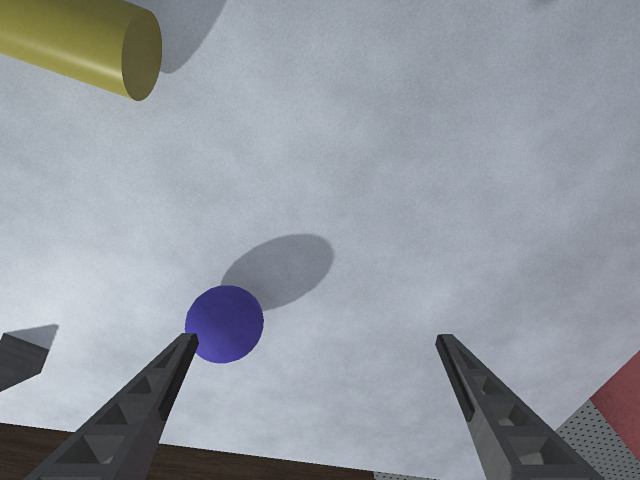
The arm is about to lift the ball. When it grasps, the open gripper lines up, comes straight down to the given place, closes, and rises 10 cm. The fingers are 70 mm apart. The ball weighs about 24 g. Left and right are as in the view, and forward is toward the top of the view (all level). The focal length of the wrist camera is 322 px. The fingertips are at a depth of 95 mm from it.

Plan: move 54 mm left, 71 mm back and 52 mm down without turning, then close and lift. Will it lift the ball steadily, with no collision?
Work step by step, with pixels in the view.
Open fingertips: [153, 360] and [282, 361]
Their height above the table: 36 mm
Way in: clear.
The fingers overlap it by 3 mm from their tips.
They meet a corner or a slope.
That's too steep for friction to hold.
Answer: No.
